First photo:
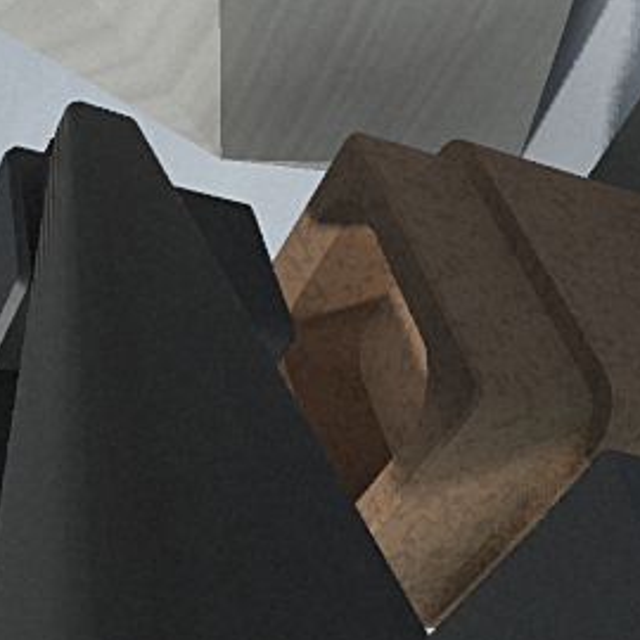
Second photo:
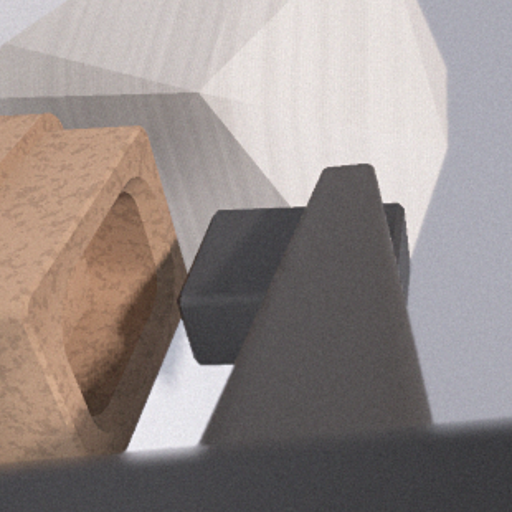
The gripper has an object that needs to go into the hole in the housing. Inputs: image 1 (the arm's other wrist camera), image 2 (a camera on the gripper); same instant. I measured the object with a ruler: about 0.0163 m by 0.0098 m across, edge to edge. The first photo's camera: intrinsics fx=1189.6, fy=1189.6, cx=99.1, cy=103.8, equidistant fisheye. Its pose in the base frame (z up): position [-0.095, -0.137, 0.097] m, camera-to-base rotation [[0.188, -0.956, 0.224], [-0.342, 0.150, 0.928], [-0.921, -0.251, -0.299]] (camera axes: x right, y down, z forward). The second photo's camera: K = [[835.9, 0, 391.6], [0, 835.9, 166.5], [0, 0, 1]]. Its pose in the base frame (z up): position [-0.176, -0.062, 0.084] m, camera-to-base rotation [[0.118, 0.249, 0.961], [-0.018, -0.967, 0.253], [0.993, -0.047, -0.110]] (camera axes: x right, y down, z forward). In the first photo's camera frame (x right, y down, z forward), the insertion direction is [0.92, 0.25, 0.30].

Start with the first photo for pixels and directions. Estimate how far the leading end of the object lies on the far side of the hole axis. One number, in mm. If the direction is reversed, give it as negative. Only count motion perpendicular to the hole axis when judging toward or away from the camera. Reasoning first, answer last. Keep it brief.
The first photo: leading end at [251, 306], hole at [333, 355]
The second photo: leading end at [204, 284], hole at [126, 297]
Let g be the gap along the axis, d the offset away from the first photo's camera, and s the offset downward in the first photo
s ≈ -2.6 mm
In the first photo it looks 7.4 mm out along the axis: 0.86 g + 0.52 d + 0.01 s = 7.4
In the second photo it looks -1.2 mm across the axis (down is positive): -0.98 d - 0.19 s = -1.2
Solving: g = 7.6 mm, d = 1.7 mm
Final answer: 1.7
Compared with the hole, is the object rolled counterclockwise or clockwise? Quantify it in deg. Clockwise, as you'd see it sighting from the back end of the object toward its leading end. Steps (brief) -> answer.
Across its leading end, its midline runs from [228, 342] to [274, 269]
Matched to the hole, that would run from [228, 342] to [274, 269]
So it's rolled about 0°
Final answer: 0 degrees
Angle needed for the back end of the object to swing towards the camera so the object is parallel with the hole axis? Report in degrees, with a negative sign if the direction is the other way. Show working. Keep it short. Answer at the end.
Leading end at [251, 306]
20 mm back along its center line: [18, 255]
If it were straight, that would be at [18, 255]
The difference has a component of 0.0 px towards the camera
At about 3.52 px/mm, that's 0.0 / 3.52 = 0.0 mm
Its back end leans asin(0.0 / 20) = 0° that way
Final answer: 0
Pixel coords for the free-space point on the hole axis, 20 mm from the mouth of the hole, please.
[111, 311]
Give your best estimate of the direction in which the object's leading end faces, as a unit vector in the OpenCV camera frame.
[0.92, 0.25, 0.30]
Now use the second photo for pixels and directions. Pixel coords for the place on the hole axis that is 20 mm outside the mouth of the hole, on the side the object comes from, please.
[309, 292]
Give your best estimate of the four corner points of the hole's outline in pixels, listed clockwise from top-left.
[141, 175], [175, 287], [109, 435], [60, 312]
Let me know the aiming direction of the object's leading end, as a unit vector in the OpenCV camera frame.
[-0.99, 0.05, 0.11]
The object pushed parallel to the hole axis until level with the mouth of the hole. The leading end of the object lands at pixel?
[138, 286]
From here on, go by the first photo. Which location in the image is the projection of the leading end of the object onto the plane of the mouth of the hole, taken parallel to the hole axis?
[329, 323]
